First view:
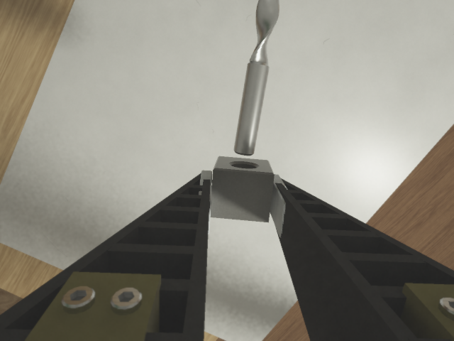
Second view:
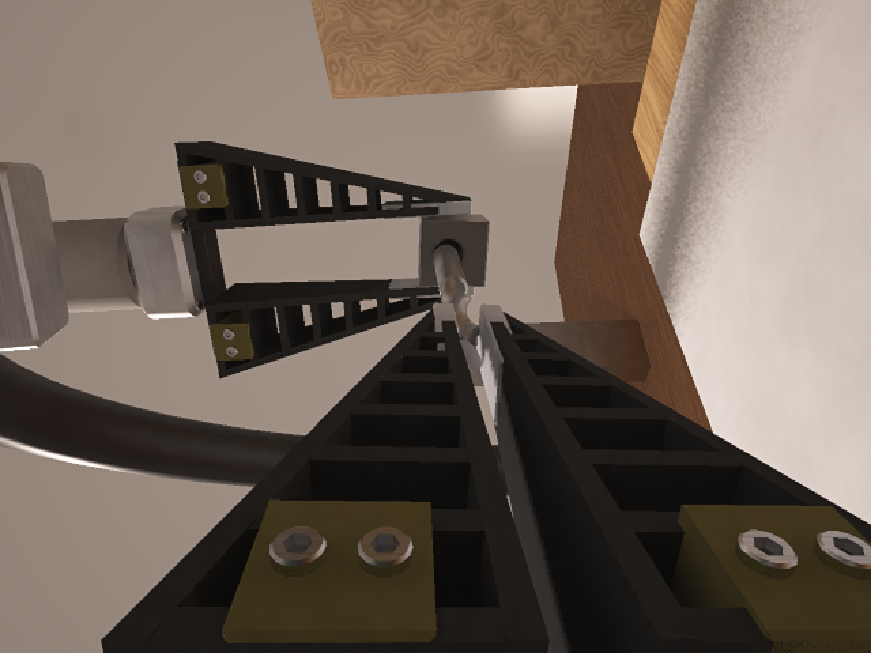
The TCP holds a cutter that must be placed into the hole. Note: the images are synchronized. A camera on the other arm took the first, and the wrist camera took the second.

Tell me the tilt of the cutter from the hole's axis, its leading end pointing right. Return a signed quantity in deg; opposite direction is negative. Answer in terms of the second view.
0.1
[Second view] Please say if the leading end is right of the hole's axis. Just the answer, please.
No
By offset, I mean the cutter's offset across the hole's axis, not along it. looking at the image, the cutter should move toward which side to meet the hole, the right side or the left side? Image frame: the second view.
the right side
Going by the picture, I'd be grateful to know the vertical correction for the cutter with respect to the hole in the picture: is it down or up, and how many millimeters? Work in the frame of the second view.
Down, 0.9 mm
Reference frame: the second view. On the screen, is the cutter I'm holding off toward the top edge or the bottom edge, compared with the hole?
top
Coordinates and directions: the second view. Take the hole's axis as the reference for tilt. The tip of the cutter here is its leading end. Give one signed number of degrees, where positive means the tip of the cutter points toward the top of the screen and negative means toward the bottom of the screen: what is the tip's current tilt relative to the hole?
4.5
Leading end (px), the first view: (243, 153)
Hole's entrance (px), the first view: (244, 164)
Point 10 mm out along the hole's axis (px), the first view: (245, 145)
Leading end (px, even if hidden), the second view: (445, 255)
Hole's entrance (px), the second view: (448, 254)
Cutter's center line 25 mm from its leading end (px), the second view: (450, 274)
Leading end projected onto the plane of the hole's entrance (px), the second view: (444, 252)
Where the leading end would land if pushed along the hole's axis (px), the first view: (242, 165)
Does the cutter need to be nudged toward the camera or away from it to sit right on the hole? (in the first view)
Away from it
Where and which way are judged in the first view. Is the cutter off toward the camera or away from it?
toward
